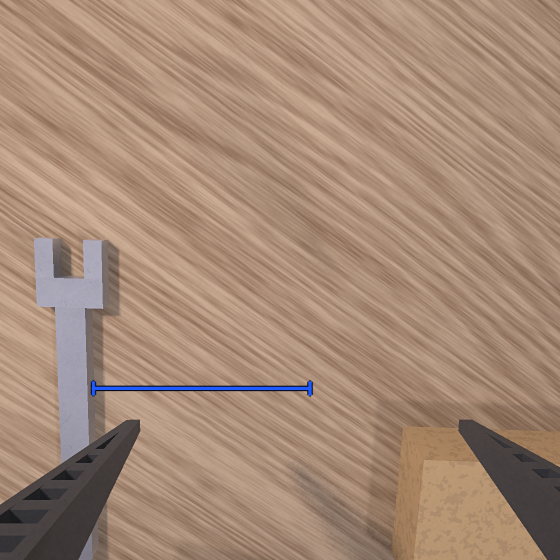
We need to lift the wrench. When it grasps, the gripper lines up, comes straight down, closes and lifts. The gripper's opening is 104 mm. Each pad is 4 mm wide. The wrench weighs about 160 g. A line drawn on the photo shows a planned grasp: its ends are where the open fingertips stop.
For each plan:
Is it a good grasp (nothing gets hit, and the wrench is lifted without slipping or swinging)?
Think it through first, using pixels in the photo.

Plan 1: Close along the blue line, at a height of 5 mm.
Open fingertips: (93, 388) and (309, 388)
Way in: a finger hits the wrench at (87, 394).
Answer: No
